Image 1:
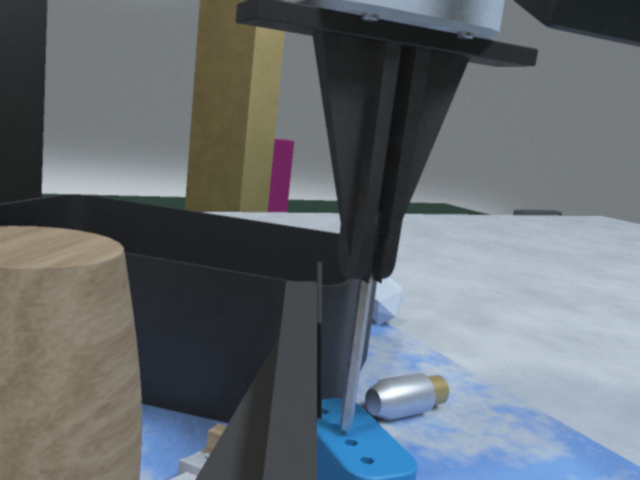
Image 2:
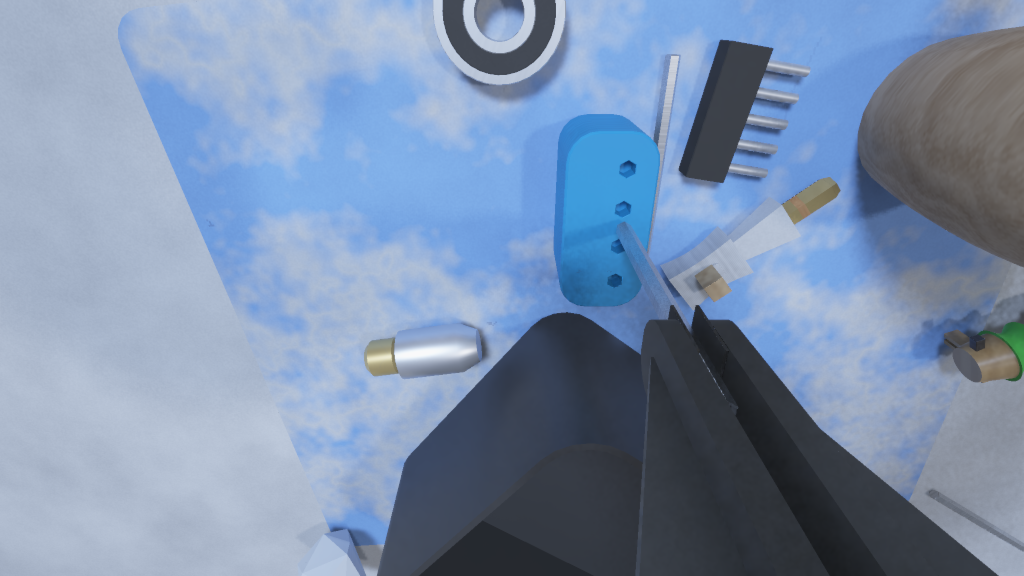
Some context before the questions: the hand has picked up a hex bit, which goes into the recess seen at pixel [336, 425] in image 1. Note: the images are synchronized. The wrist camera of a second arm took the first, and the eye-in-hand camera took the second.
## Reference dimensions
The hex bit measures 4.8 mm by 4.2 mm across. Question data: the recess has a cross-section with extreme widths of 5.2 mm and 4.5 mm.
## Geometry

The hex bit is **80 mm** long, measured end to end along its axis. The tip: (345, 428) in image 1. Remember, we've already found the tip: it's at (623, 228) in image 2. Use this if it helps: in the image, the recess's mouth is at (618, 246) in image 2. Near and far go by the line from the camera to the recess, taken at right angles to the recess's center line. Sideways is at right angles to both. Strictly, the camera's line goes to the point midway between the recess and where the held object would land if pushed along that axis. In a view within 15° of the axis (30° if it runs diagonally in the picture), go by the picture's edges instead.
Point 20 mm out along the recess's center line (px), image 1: (342, 375)
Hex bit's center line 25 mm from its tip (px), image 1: (354, 363)
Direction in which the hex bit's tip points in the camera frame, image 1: [-0.12, 0.97, 0.20]
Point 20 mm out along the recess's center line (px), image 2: (632, 276)
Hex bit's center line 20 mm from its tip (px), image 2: (638, 256)
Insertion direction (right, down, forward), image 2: [0.00, -0.48, 0.88]
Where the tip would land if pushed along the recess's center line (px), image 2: (621, 225)
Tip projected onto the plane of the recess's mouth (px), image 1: (344, 435)

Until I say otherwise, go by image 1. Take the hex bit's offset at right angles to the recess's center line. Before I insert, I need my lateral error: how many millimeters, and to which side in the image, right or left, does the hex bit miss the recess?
3.4 mm, right

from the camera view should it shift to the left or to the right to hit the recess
to the left

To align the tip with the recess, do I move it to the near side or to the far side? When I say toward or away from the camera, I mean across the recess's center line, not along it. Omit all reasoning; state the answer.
Far side

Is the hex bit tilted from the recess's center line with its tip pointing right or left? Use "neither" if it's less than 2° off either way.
neither
